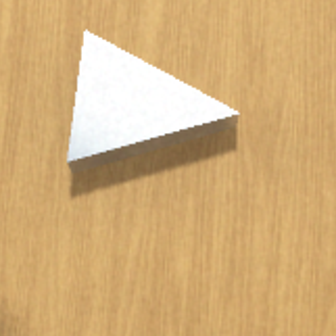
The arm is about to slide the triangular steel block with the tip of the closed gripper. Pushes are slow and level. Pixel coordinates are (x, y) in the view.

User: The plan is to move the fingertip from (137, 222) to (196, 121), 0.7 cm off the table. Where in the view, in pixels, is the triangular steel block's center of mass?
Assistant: (131, 108)

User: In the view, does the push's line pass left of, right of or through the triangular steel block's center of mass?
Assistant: Right of it

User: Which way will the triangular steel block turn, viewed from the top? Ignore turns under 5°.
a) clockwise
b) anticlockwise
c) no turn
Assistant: b
